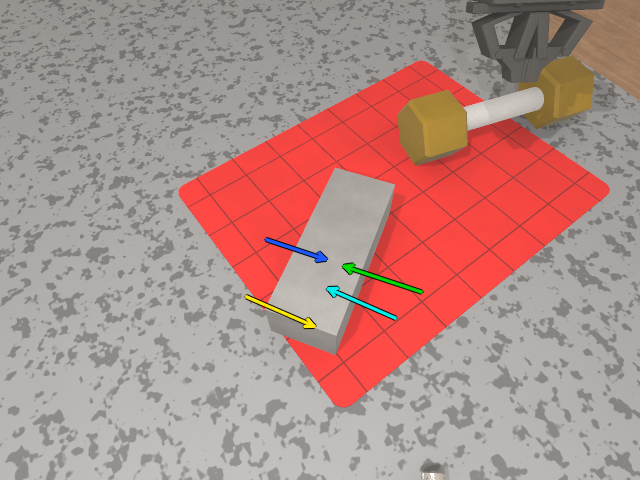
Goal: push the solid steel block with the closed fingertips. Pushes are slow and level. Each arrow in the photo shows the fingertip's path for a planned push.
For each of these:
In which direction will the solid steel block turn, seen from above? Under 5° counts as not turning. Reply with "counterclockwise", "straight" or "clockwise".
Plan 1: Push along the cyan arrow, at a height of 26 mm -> clockwise
